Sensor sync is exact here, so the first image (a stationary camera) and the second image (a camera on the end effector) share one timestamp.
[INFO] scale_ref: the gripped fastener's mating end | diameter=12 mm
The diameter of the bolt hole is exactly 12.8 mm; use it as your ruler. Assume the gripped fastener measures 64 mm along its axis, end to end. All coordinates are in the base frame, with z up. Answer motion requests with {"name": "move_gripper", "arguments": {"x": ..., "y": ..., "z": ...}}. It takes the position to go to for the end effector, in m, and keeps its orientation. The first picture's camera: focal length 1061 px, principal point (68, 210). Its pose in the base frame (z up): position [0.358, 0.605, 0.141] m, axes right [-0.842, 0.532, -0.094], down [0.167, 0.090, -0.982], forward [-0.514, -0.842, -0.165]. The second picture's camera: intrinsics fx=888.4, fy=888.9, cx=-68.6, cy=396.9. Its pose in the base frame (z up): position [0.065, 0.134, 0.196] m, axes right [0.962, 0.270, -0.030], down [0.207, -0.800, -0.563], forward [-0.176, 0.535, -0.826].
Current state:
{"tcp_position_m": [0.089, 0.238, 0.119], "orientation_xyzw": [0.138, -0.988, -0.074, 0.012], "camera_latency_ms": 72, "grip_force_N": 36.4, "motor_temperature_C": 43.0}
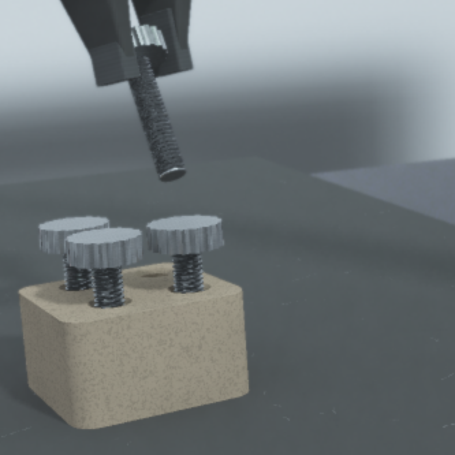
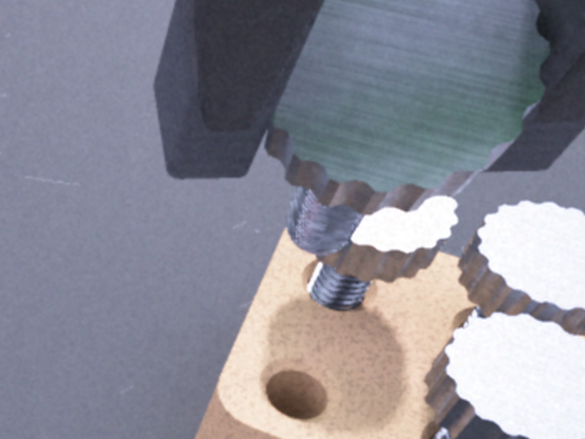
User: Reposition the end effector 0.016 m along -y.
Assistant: {"name": "move_gripper", "arguments": {"x": 0.089, "y": 0.222, "z": 0.119}}
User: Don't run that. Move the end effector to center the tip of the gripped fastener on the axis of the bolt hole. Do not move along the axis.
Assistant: {"name": "move_gripper", "arguments": {"x": 0.098, "y": 0.231, "z": 0.119}}
